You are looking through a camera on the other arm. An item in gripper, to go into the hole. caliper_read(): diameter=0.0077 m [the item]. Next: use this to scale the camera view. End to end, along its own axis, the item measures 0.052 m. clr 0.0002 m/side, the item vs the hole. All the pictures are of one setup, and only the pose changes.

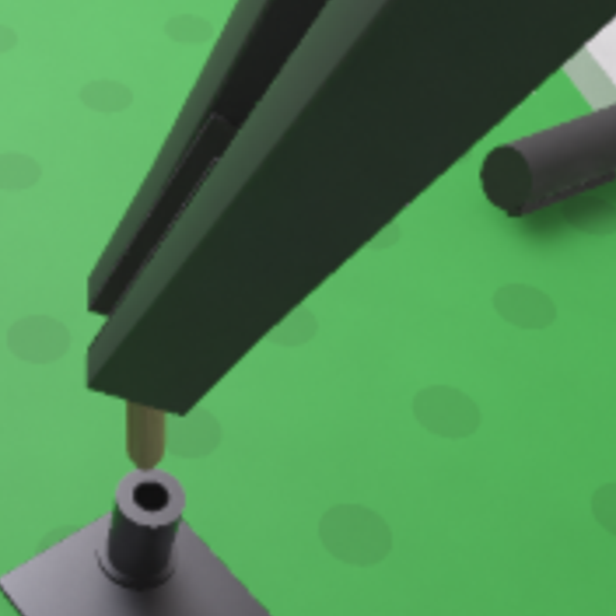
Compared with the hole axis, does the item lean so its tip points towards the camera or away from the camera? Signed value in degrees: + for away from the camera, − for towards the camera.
7
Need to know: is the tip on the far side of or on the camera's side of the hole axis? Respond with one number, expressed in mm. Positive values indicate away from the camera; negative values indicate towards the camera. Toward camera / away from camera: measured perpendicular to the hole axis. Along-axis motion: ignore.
-1.4
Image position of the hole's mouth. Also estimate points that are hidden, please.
x=150, y=496
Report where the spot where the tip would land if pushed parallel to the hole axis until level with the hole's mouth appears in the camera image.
x=137, y=498

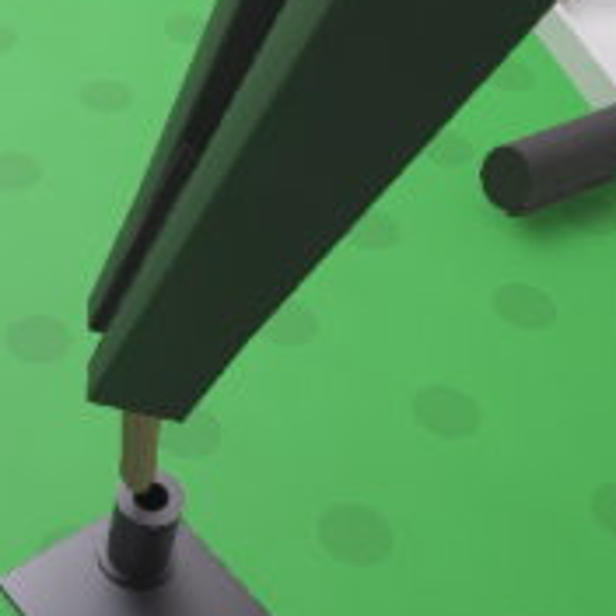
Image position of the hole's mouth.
x=150, y=496
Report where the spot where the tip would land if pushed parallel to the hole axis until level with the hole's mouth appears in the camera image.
x=134, y=495

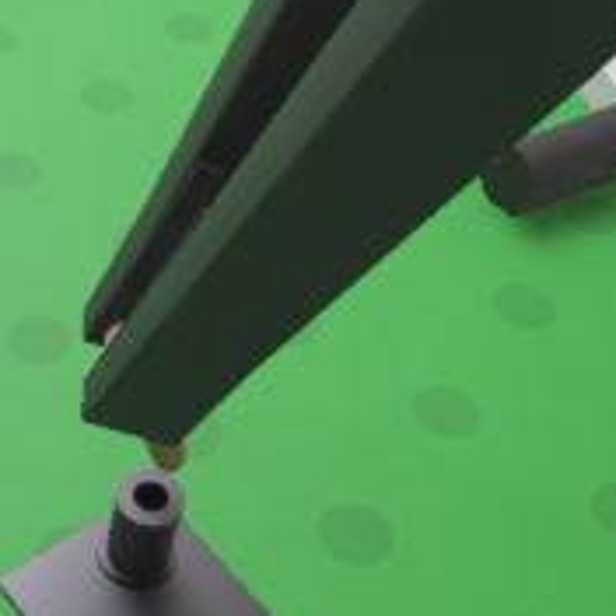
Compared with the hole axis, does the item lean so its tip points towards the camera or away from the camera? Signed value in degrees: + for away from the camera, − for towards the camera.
15
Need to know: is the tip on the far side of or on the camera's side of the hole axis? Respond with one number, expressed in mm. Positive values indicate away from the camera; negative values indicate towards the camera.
4.6
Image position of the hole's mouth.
x=150, y=496
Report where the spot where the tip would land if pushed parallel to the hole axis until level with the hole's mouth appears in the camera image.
x=167, y=482

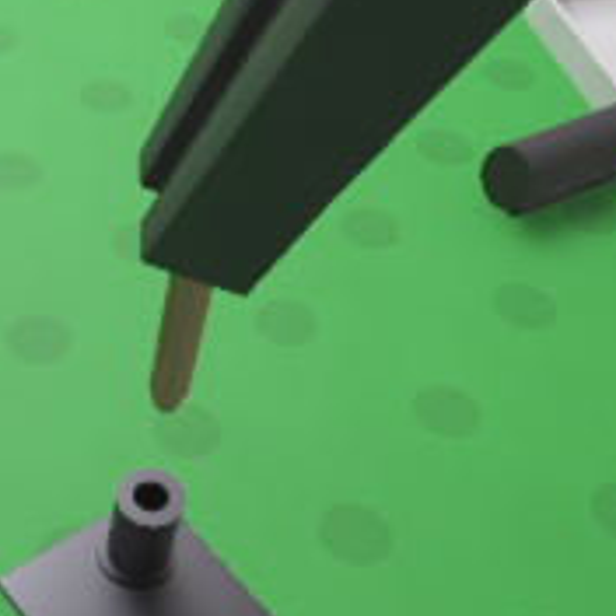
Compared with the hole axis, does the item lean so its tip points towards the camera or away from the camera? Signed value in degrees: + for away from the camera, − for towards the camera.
-5
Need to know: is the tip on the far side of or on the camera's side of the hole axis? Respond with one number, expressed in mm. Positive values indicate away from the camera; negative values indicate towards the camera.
-1.7
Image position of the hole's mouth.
x=150, y=496
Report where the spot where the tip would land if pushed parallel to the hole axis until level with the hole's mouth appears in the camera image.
x=143, y=501

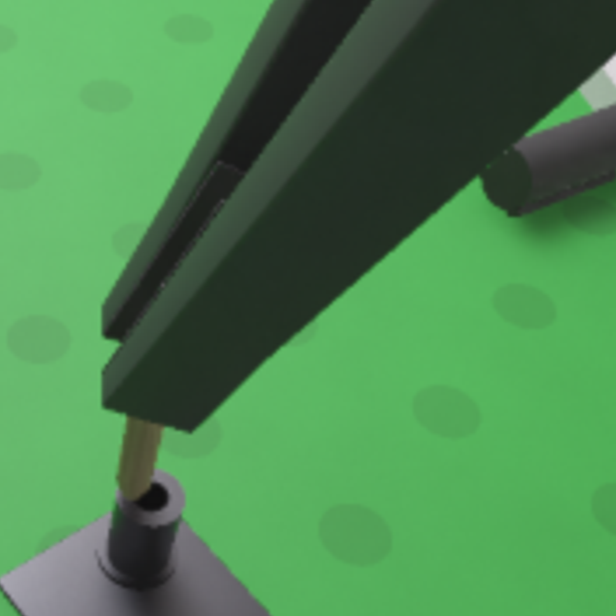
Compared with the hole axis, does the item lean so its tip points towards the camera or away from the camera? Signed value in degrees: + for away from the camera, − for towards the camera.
0
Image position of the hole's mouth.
x=150, y=496
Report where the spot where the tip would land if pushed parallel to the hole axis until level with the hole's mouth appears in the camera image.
x=130, y=493

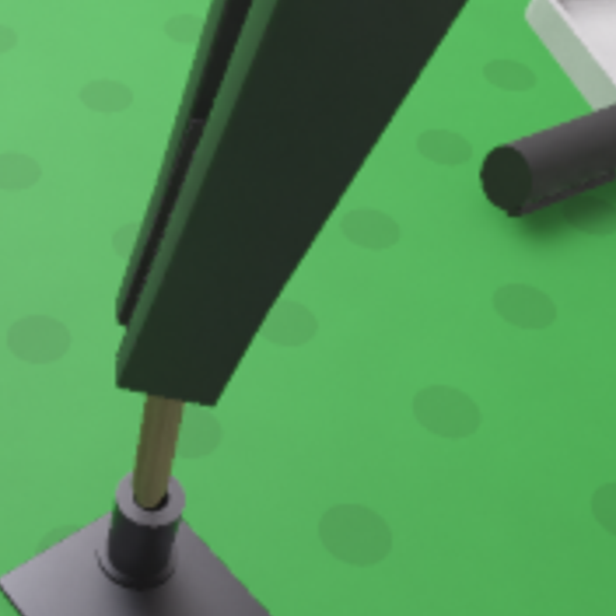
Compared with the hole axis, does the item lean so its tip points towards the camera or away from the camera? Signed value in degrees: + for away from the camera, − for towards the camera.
-9
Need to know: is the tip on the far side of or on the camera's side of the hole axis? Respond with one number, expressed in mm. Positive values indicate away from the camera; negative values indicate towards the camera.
-3.8
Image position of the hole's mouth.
x=150, y=496
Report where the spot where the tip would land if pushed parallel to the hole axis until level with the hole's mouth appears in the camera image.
x=144, y=509

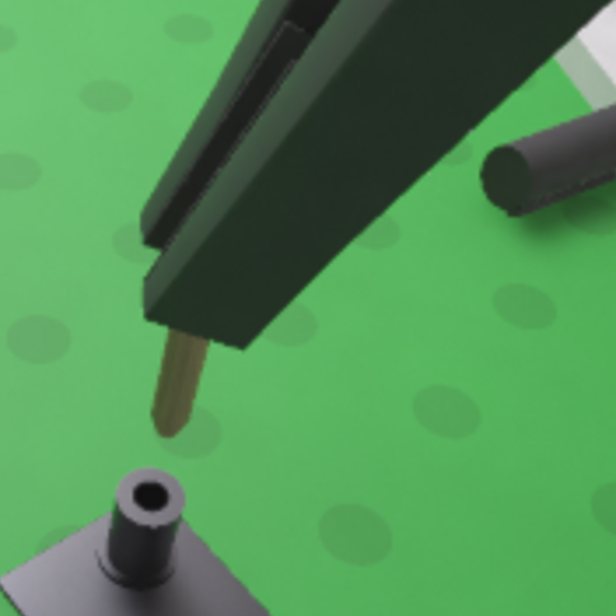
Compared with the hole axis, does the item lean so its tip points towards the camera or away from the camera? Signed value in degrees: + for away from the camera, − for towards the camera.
0
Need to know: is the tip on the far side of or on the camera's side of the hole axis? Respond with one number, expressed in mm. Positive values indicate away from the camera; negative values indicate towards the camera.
0.0
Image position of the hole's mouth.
x=150, y=496
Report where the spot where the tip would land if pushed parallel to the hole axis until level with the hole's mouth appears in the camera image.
x=150, y=496

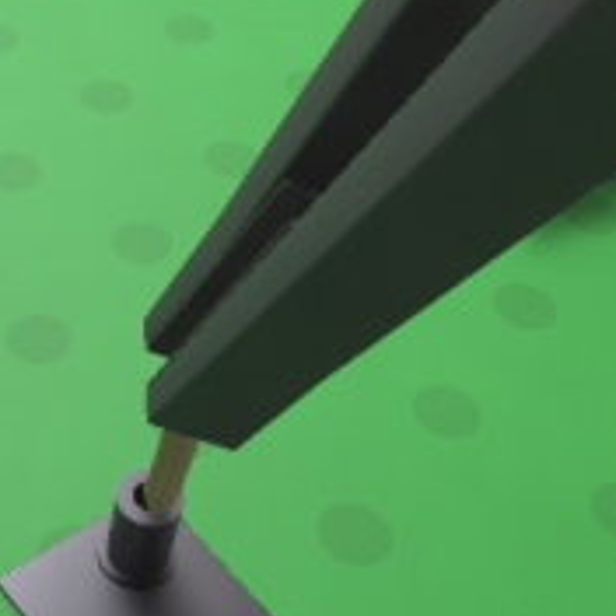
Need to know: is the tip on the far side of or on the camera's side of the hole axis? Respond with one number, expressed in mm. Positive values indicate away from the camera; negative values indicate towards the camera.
-2.8
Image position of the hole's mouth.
x=150, y=496
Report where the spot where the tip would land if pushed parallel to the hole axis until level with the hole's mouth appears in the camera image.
x=156, y=508
